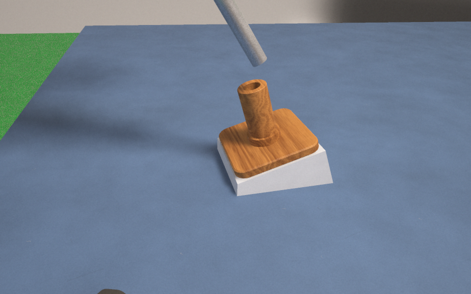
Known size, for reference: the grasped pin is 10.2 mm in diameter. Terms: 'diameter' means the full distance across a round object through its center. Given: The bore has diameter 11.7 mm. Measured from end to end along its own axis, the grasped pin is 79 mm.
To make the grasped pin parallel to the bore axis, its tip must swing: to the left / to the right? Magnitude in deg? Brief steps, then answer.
Tip at (259, 61)
30 mm back along its center line: (234, 18)
If it were straight, that would be at (248, 12)
The difference has a component of 14.8 px to the left
At about 1.75 px/mm, that's 14.8 / 1.75 = 8.5 mm
Its tail end leans asin(8.5 / 30) = 16° that way, so its tip points to the right
=> 16 deg left
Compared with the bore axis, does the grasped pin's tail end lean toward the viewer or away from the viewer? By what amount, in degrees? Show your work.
If it were straight, the grasped pin would be seen about 69° from end-on
It's seen about 72° from end-on
Its tail end leans 72 - 69 = 3° away from the viewer, so its tip points toward the viewer
=> 3 deg away
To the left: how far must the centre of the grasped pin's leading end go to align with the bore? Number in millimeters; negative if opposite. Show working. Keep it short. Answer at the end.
Tip at (259, 61), bore at (251, 86)
Gap along the axis ≈ 17.8 mm
Pushed straight in, it lands at (265, 87)
Its miss has a component of 13.2 px to the right
Scale that way ≈ 1.53 px/mm
Offset = 13.2 / 1.53 = 8.6 mm
=> +8.6
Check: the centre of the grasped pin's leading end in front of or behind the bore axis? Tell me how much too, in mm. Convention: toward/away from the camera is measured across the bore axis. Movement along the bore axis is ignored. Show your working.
Tip at (259, 61), bore at (251, 86)
Gap along the axis ≈ 17.8 mm
Pushed straight in, it lands at (265, 87)
Its miss has a component of 5.0 px toward the viewer
Scale that way ≈ 0.64 px/mm
Offset = 5.0 / 0.64 = 7.8 mm
=> 7.8 mm in front
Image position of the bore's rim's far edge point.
(250, 82)
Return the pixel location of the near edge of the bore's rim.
(252, 89)
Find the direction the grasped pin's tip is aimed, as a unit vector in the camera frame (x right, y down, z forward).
[0.52, 0.71, 0.47]
